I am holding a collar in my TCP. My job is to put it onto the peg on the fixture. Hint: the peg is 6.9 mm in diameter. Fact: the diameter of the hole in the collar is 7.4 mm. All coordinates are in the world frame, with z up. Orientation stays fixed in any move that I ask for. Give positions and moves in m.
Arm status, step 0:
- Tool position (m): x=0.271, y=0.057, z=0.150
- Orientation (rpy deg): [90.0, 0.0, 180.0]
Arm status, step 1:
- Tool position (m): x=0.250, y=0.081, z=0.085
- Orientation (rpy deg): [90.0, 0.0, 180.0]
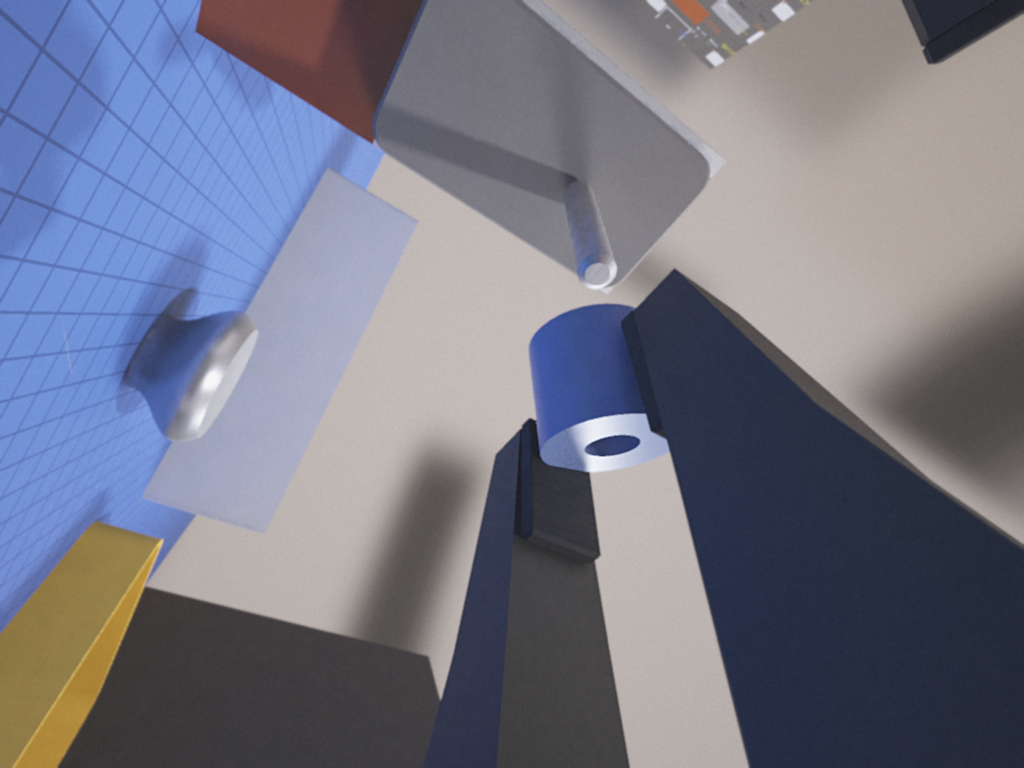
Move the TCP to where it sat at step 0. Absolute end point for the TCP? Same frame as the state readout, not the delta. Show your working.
Now at x=0.250, y=0.081, z=0.085
Move by x=0.021, y=-0.024, z=0.065
x: 0.250 + 0.021 = 0.271
y: 0.081 - 0.024 = 0.057
z: 0.085 + 0.065 = 0.150
=> x=0.271, y=0.057, z=0.150
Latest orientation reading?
[90.0, 0.0, 180.0]
